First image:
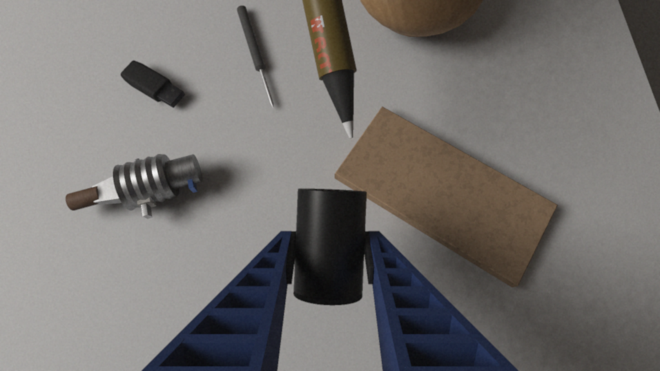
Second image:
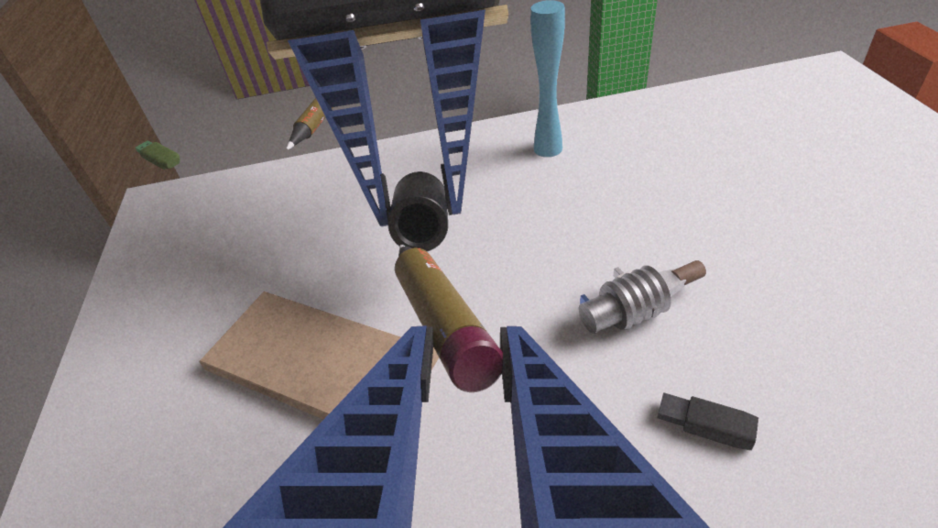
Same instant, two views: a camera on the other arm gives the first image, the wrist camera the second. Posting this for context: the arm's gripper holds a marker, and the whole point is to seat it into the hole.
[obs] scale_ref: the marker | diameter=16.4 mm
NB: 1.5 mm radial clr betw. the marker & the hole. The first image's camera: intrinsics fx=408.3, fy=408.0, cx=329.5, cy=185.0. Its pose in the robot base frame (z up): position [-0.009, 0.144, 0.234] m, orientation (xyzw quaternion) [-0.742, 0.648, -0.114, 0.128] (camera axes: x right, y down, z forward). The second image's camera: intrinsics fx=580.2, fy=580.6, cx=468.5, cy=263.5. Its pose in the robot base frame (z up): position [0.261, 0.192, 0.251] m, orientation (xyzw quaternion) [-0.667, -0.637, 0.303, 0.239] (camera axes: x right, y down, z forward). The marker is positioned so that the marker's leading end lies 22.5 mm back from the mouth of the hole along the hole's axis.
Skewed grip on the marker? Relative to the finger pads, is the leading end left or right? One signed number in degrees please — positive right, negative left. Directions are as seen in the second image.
-17

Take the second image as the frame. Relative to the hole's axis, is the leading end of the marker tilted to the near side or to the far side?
Far side

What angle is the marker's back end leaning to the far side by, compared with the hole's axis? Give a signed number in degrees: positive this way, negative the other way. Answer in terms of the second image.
-6

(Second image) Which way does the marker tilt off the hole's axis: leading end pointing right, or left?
Left

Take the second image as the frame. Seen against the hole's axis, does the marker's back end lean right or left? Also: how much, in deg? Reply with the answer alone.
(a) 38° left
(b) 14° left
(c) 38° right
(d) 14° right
d

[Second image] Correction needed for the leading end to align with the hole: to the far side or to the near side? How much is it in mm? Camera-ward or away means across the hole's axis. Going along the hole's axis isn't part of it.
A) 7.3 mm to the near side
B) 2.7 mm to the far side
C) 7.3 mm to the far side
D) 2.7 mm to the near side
D

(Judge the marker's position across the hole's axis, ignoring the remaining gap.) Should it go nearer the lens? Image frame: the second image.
Yes
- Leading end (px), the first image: [351, 137]
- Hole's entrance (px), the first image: [332, 189]
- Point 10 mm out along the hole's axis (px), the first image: [333, 166]
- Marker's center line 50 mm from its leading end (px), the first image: [326, 21]
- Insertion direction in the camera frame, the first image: [-0.04, 1.00, 0.01]
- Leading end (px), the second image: [401, 246]
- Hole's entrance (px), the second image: [418, 225]
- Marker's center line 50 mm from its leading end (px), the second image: [427, 287]
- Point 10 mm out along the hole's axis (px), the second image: [417, 232]
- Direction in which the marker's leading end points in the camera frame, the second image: [-0.30, -0.33, 0.89]
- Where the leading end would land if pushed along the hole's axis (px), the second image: [403, 229]
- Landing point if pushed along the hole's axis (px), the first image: [349, 190]
